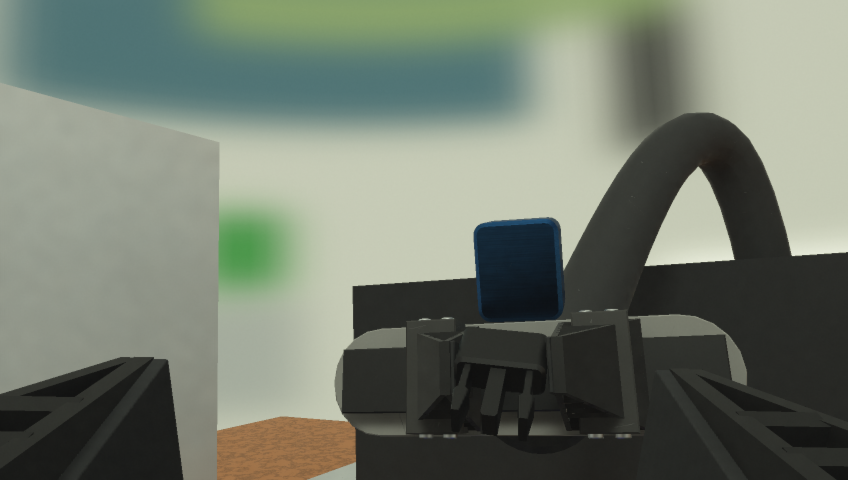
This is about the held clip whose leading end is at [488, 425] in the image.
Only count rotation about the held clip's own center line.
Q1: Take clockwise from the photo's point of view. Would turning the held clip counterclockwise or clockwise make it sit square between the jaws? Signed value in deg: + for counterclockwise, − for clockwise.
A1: 8
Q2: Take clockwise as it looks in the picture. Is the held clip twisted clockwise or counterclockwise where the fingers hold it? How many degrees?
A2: 8° clockwise
